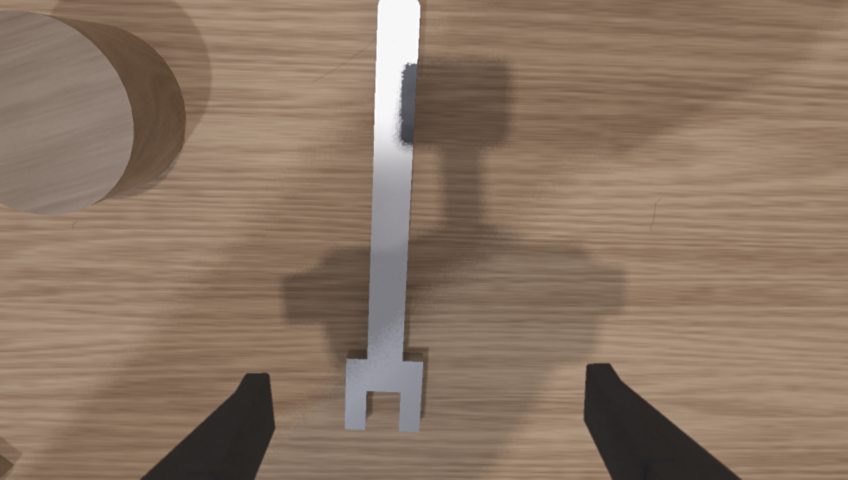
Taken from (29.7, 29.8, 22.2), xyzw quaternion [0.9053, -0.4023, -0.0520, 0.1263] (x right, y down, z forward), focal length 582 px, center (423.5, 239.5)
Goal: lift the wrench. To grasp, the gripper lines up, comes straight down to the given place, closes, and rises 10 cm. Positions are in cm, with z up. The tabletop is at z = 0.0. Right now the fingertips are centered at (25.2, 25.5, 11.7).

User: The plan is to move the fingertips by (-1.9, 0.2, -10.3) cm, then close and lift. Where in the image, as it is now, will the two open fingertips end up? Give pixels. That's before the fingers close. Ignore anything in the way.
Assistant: (303, 283) and (469, 279)

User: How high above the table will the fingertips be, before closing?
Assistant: 1.4 cm

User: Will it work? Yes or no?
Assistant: No

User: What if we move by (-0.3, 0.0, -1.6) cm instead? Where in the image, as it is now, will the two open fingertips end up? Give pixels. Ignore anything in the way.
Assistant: (282, 371) and (555, 363)

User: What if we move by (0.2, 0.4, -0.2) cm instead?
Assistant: (263, 377) and (572, 368)
